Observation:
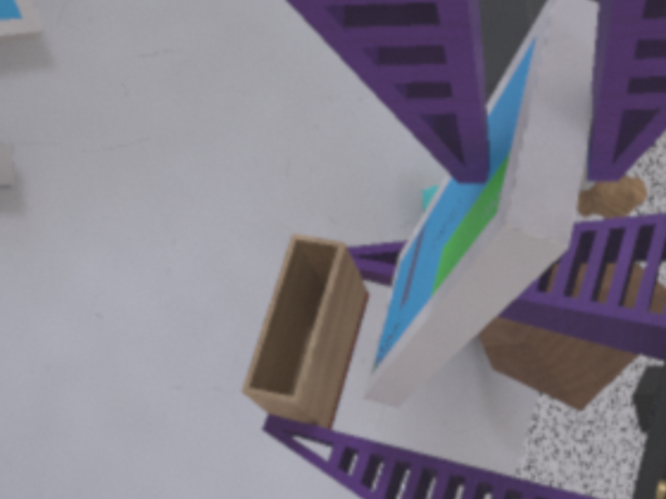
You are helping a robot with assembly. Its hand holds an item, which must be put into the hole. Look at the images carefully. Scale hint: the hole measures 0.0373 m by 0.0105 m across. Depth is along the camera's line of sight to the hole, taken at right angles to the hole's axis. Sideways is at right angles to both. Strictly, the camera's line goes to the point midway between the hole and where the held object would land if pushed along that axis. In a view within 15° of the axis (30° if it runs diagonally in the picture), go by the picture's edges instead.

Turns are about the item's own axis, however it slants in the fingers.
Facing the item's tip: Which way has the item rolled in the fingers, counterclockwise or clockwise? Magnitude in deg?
Counterclockwise, 11°
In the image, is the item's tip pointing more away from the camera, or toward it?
Away
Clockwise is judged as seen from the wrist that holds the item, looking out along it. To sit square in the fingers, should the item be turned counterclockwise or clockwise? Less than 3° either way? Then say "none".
Counterclockwise
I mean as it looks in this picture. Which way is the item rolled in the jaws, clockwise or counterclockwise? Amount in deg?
Clockwise, 11°
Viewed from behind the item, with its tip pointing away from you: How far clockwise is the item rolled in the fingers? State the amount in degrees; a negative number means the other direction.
11
